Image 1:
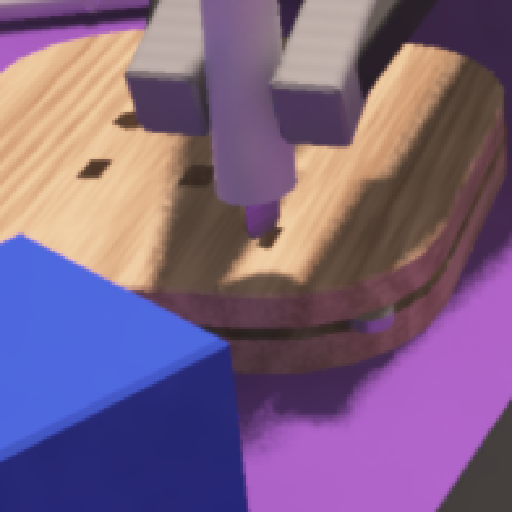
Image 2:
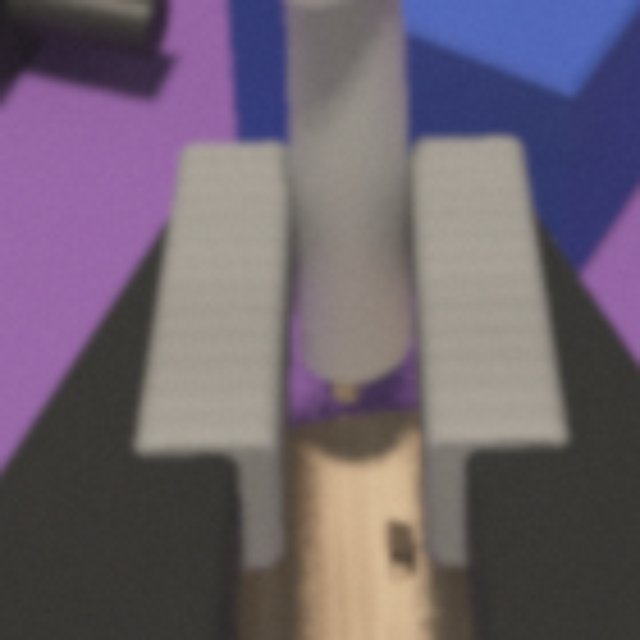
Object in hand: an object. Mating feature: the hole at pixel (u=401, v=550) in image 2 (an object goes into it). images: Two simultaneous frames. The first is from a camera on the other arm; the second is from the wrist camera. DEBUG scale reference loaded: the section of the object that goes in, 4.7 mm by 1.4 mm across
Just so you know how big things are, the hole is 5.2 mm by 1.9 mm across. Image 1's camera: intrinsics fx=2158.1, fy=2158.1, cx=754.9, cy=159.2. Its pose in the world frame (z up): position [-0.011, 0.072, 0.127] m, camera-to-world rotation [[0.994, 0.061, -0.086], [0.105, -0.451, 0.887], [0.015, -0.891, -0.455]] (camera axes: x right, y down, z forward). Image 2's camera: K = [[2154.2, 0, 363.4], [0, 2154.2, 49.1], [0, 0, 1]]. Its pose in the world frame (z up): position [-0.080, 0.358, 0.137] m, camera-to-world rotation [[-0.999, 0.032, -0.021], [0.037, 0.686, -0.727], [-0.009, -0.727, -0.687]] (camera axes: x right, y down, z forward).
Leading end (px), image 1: (261, 233)
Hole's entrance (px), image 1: (269, 237)
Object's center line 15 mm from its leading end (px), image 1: (248, 106)
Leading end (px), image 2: (356, 386)
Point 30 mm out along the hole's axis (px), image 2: (403, 263)
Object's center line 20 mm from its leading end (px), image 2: (350, 187)
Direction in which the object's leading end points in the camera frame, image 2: [0.02, 0.74, 0.67]
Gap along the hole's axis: 6.0 mm
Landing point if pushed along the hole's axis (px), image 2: (357, 438)
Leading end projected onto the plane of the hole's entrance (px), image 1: (266, 282)
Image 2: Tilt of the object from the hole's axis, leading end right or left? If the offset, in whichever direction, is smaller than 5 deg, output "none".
none
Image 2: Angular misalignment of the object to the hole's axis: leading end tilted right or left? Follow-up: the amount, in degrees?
1 deg right
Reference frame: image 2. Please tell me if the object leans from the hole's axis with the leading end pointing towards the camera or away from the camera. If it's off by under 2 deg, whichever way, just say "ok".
ok
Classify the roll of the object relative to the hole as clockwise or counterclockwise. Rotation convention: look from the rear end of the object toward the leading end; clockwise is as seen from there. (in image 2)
Clockwise
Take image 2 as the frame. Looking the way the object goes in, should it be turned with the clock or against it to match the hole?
Against it
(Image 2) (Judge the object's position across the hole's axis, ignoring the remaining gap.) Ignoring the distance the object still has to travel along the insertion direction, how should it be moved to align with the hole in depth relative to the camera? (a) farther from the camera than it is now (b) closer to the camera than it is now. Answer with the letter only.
b
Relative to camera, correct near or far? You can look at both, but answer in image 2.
Near
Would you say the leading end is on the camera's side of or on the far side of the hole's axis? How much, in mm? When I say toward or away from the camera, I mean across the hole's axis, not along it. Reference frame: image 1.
9.9 mm to the camera's side
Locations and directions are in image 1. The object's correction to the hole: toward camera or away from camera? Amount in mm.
Away from camera, 9.9 mm.
